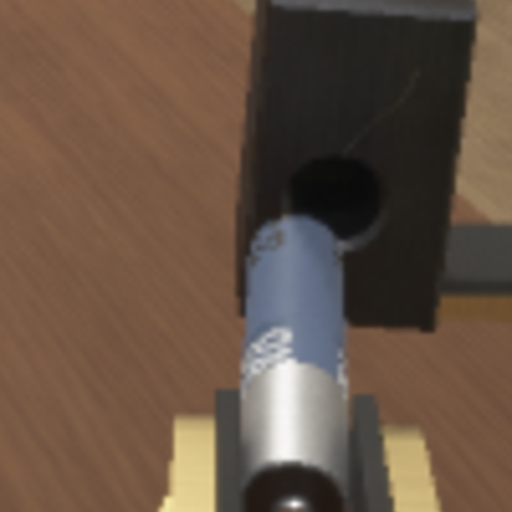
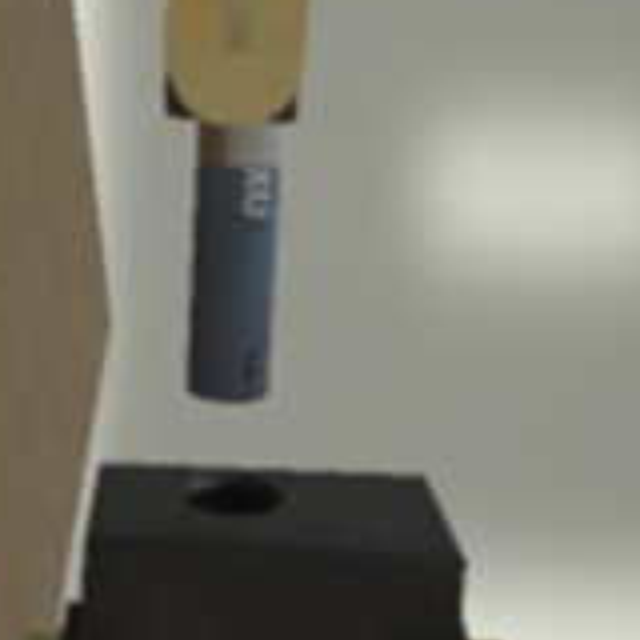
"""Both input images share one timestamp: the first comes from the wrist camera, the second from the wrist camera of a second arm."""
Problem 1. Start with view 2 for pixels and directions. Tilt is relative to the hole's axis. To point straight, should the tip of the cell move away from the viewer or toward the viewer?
away
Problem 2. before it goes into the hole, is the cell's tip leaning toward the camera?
yes
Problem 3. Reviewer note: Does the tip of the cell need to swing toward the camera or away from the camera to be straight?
The tip needs to swing 3° away from the camera.
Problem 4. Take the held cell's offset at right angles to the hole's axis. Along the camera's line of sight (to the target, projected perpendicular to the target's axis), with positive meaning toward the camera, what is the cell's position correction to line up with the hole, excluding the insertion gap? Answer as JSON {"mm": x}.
{"mm": 5}
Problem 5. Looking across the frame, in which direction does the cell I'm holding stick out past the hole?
To the left.
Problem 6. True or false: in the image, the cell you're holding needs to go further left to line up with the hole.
False
